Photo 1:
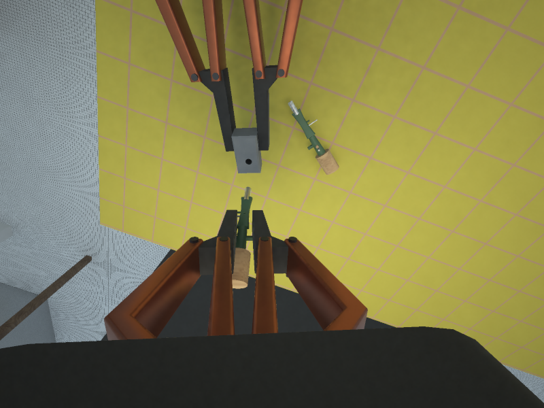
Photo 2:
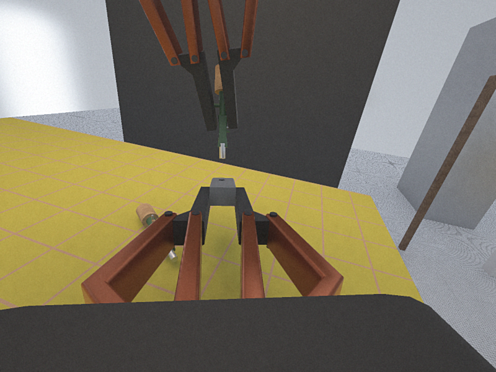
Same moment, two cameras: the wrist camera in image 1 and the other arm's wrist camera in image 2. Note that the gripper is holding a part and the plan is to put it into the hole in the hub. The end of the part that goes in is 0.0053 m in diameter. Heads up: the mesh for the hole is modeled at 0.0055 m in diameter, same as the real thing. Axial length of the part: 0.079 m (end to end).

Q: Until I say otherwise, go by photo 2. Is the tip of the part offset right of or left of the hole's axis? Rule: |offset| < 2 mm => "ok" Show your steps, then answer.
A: Tip at x=222, y=158, hole at x=221, y=180
Gap along the axis ≈ 16.9 mm
Pushed straight in, it lands at x=222, y=176
Its miss has a component of 0.2 px right
Scale that way ≈ 1.14 px/mm
Offset = 0.2 / 1.14 = 0.2 mm
Final answer: ok
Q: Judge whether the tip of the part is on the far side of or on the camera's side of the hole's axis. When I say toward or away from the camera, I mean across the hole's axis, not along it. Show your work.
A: Photo 2: tip at x=222, y=158, hole at x=221, y=180
Photo 1: tip at x=248, y=188, hole at x=248, y=161
Let g be the gap along the axis, d the offset away from photo 2's camera, and s the offset to the right in photo 2
s ≈ 0.2 mm
In photo 2 it looks 19.5 mm out along the axis: 0.98 g + 0.19 d = 19.5
In photo 1 it looks 21.5 mm out along the axis: 0.55 g + 0.79 d + 0.27 s = 21.5
Solving: g = 16.9 mm, d = 15.4 mm
Final answer: Far side
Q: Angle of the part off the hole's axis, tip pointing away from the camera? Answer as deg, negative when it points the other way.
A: -10
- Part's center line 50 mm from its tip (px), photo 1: x=240, y=242
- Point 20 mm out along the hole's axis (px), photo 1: x=245, y=175
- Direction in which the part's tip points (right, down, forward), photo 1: [0.04, -0.79, 0.62]
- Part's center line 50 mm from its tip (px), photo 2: x=223, y=101
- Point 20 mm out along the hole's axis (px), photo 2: x=222, y=156
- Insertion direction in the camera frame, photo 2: [-0.04, 0.98, 0.21]
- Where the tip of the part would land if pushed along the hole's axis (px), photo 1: x=250, y=176
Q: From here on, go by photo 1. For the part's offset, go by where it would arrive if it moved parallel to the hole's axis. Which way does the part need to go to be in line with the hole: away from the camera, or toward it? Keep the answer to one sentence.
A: It needs to go toward the camera.
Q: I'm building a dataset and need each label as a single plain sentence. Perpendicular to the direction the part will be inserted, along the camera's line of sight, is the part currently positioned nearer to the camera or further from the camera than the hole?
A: It is positioned further from the camera.
